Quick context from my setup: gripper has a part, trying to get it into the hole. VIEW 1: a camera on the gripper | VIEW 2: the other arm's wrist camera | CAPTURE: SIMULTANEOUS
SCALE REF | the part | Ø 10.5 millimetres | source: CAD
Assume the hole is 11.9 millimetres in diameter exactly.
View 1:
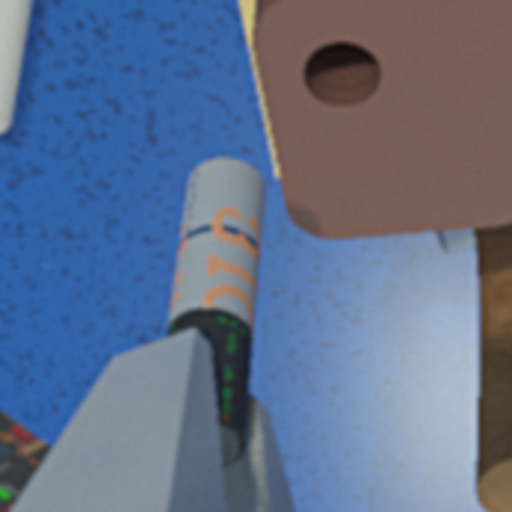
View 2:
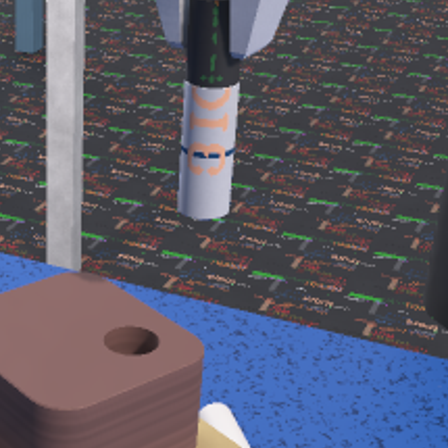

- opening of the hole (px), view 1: [342, 75]
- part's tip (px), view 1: [227, 186]
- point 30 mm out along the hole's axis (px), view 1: [340, 205]
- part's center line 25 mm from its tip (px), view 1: [212, 321]
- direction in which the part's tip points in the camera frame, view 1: [0.00, -0.73, 0.68]
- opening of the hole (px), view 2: [131, 340]
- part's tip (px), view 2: [203, 210]
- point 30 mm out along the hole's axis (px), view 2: [136, 212]
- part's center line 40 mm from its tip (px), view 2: [216, 13]
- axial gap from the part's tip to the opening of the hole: 27.5 mm
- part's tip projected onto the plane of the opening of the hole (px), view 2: [194, 325]
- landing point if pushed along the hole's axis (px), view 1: [239, 68]

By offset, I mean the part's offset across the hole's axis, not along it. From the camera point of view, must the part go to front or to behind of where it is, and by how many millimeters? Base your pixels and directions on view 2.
To front, 7.8 mm

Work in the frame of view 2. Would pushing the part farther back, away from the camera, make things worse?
Yes

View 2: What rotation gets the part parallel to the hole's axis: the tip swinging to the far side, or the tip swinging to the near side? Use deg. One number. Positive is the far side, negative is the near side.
+1.2
